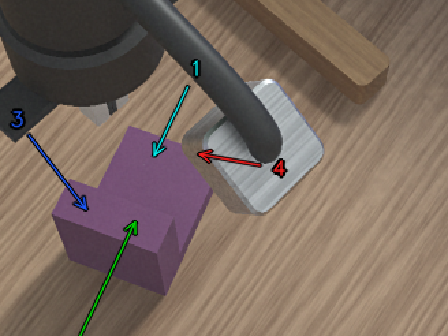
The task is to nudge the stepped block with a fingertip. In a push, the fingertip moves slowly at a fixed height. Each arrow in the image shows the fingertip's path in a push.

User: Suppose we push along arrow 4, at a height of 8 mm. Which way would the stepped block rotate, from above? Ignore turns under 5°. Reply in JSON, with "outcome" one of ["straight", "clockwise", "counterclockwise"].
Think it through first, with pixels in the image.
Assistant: The push goes from [260, 165] to [199, 154].
In the image, it goes mostly left.
The center of mass is at [133, 221]. Projected to the push's height, it's at [135, 231].
The push's line passes above the center of mass.
Pushing left, above the center of mass, turns it counterclockwise.
Answer: {"outcome": "counterclockwise"}
